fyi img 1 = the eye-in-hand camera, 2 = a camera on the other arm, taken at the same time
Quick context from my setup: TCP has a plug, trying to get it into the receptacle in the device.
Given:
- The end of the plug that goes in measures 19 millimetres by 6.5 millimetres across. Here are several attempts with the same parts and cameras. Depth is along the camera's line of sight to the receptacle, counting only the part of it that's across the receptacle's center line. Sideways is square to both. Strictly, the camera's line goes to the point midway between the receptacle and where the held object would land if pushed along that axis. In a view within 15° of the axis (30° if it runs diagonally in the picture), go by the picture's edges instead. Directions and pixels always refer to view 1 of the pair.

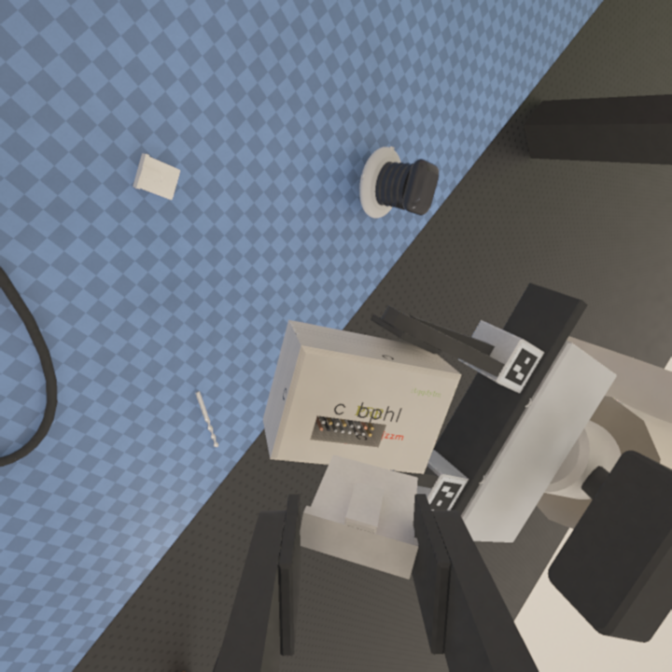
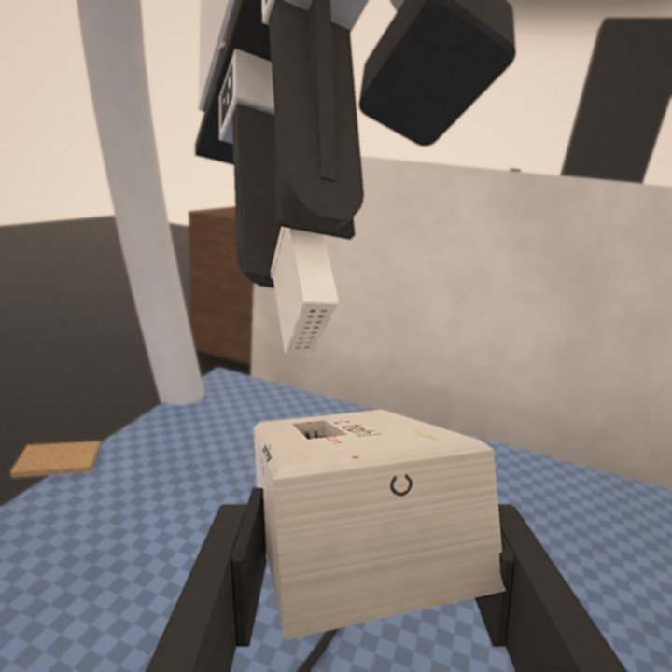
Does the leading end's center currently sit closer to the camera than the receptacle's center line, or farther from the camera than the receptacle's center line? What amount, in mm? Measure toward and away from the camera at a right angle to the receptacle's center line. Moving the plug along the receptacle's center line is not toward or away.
0.1 mm farther
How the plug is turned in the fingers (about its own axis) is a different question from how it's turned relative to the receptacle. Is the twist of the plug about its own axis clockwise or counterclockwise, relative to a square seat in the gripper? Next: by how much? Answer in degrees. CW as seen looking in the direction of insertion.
10° clockwise
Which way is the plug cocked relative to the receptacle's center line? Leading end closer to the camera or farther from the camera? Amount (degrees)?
17° farther
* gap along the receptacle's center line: 19.1 mm

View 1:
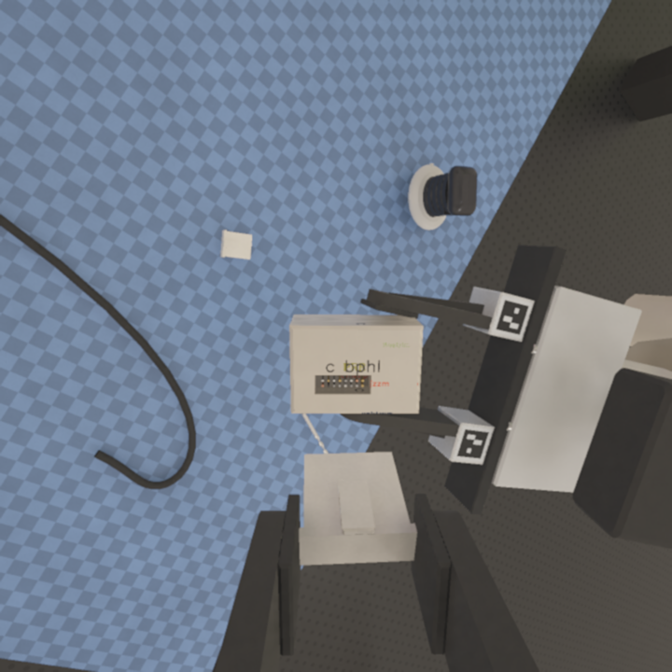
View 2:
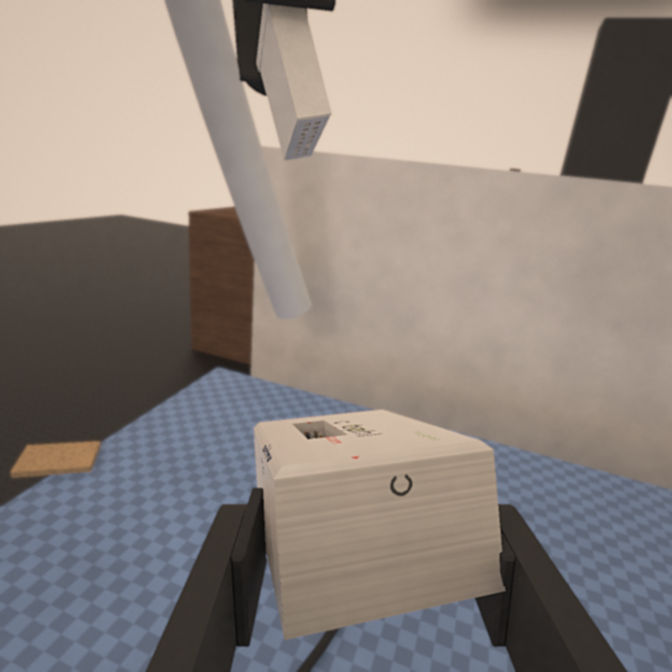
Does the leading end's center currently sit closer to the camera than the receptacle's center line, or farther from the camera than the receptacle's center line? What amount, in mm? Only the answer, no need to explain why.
2.0 mm closer
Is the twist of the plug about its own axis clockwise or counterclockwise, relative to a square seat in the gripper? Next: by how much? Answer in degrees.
0°
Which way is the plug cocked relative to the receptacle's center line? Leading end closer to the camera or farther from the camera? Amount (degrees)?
12° closer
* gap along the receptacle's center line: 57.4 mm

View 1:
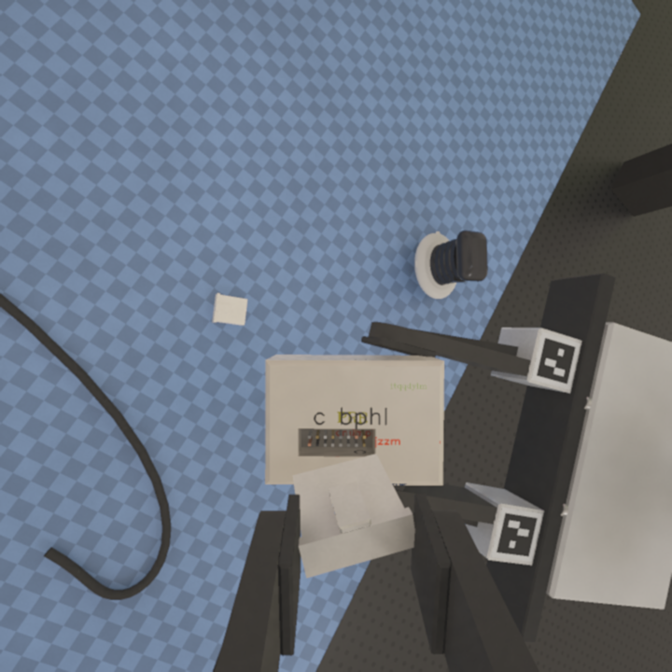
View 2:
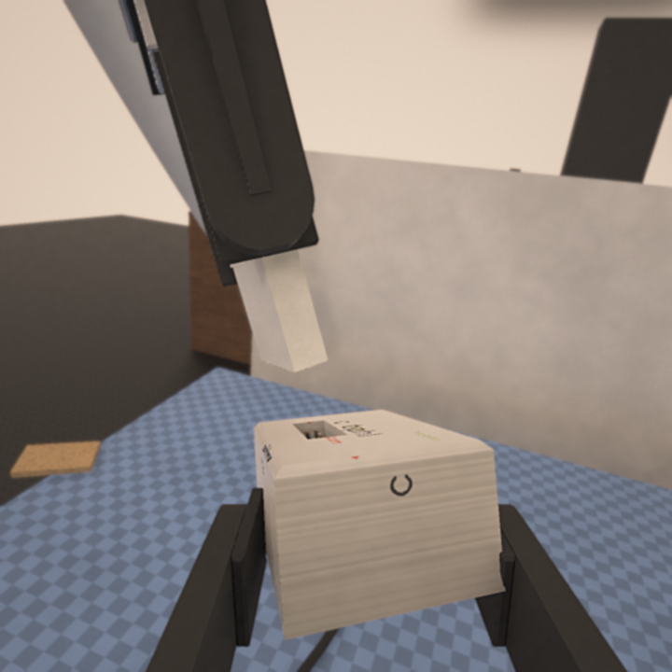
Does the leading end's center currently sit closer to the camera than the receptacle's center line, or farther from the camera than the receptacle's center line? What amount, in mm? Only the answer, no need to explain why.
4.0 mm farther
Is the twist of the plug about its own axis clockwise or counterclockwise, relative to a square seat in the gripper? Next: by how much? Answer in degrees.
11° counterclockwise
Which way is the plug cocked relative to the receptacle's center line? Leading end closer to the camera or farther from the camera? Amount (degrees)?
14° closer
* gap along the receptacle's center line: 13.3 mm

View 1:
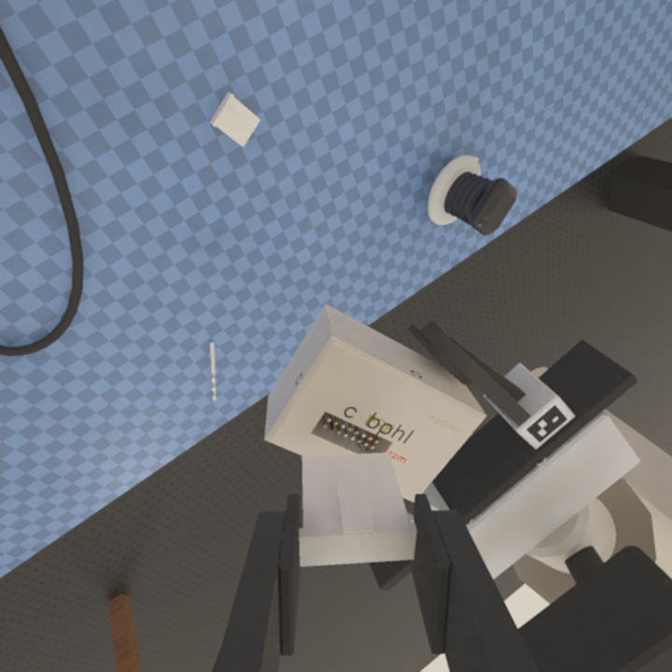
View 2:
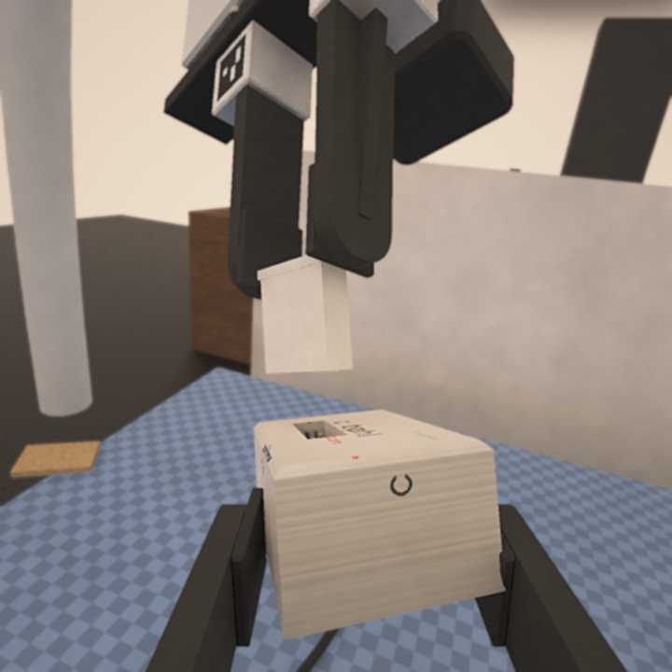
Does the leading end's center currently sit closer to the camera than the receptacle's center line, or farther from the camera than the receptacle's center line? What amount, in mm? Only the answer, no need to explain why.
1.4 mm closer
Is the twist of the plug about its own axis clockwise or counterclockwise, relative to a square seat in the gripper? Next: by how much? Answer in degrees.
0°
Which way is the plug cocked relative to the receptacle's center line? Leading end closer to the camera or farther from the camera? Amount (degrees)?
1° farther
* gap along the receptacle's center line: 10.9 mm

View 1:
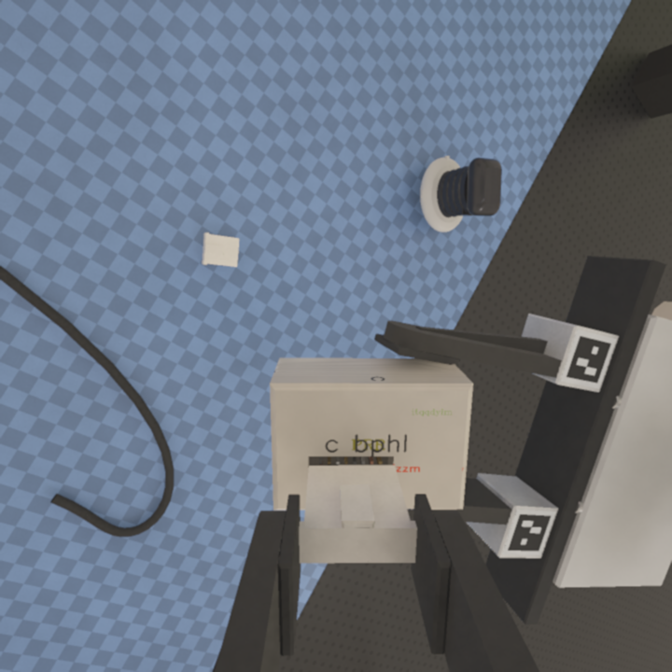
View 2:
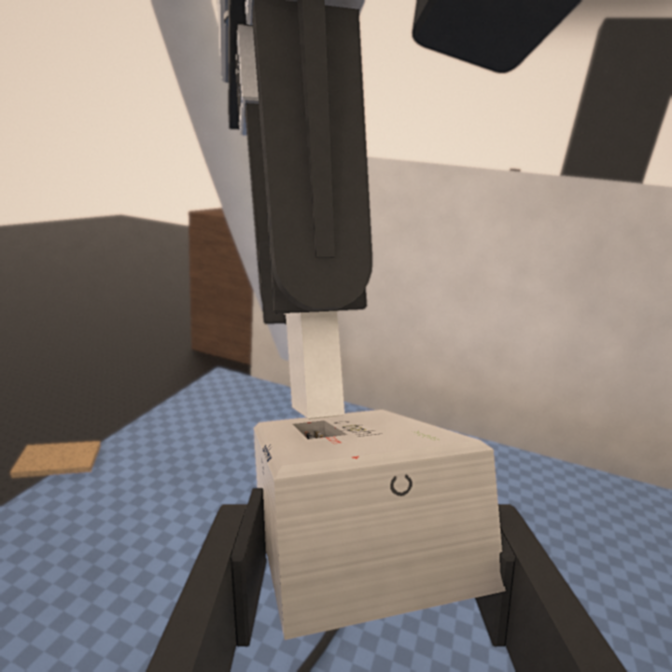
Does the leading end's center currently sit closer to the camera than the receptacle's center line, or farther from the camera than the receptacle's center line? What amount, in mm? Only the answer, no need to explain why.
0.0 mm
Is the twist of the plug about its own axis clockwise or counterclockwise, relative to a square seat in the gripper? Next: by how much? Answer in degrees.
0°
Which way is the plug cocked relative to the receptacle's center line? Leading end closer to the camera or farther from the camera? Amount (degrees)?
0°
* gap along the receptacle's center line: 3.3 mm
